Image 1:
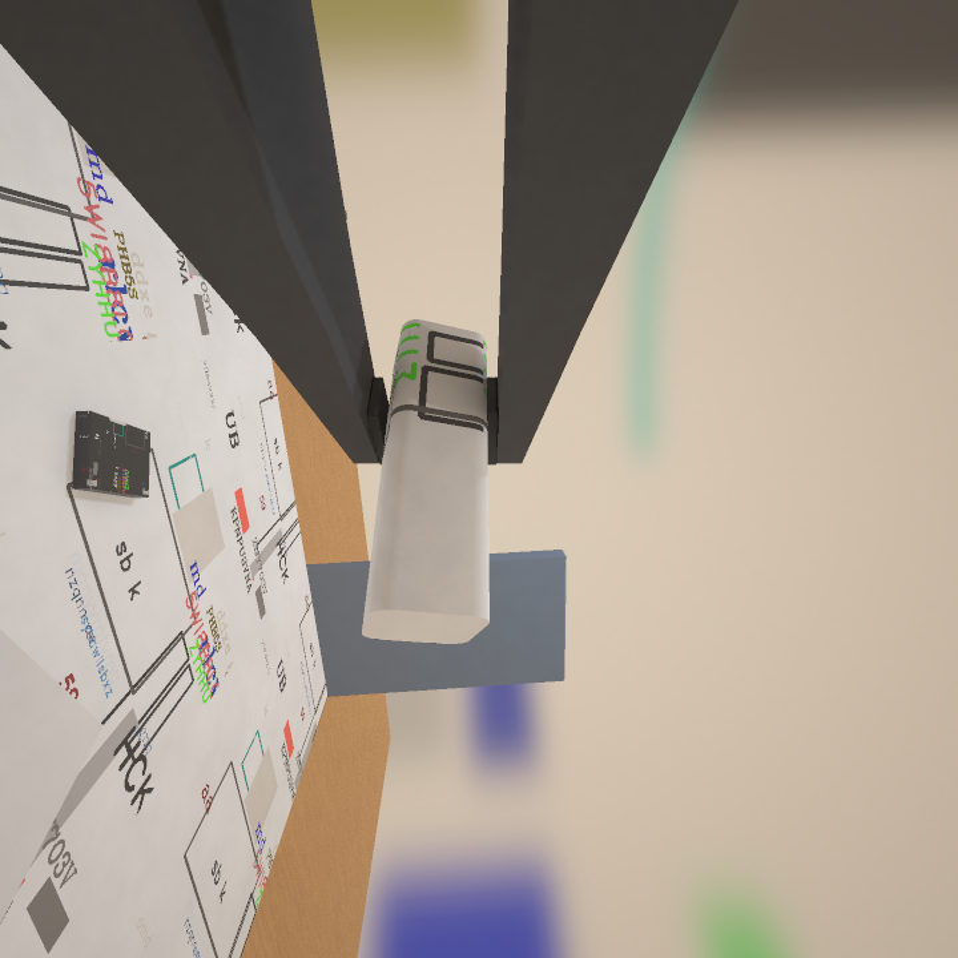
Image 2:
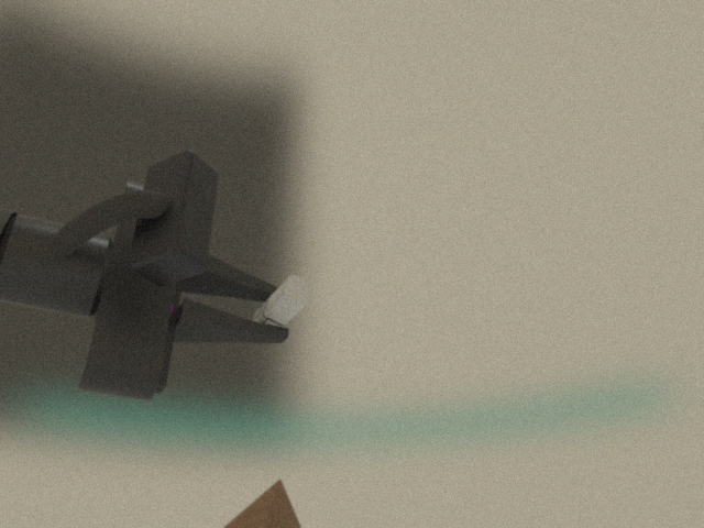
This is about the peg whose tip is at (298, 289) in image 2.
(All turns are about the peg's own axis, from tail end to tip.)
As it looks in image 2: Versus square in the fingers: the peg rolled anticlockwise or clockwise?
clockwise

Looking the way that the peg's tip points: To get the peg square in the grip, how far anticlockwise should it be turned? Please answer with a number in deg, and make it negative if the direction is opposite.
-16

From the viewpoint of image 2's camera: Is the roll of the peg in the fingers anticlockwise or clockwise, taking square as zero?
clockwise

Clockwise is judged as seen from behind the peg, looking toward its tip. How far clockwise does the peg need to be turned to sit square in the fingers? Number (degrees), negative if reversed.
16
